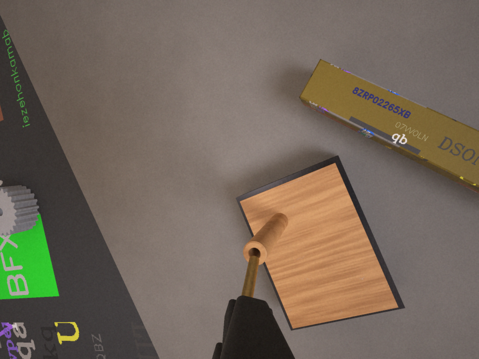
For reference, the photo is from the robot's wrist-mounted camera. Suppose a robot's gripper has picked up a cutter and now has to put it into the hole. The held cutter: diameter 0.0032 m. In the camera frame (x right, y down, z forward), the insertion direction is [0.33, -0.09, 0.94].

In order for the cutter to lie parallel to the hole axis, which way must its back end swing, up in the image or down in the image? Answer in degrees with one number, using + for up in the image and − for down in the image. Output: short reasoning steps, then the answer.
Leading end at x=254, y=259
10 mm back along its center line: x=249, y=284
If it were straight, that would be at x=244, y=272
The difference has a component of 11.9 px down in the image
At about 3.47 px/mm, that's 11.9 / 3.47 = 3.4 mm
Its back end leans asin(3.4 / 10) = 20° that way, so its leading end points up in the image
=> 20
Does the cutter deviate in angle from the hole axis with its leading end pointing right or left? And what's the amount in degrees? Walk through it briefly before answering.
Leading end at x=254, y=259
10 mm back along its center line: x=249, y=284
If it were straight, that would be at x=244, y=272
The difference has a component of 4.6 px right
At about 3.5 px/mm, that's 4.6 / 3.5 = 1.3 mm
Its back end leans asin(1.3 / 10) = 7° that way, so its leading end points left
=> 7° left
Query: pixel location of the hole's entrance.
x=254, y=253
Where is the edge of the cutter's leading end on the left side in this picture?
x=249, y=258
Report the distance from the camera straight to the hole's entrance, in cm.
8.8 cm
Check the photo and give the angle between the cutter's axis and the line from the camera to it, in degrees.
43
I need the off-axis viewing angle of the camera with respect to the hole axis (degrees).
26
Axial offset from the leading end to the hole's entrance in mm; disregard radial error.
2.1 mm
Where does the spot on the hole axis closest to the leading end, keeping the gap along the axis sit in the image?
x=252, y=256
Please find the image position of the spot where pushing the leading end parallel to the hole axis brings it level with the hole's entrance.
x=256, y=256
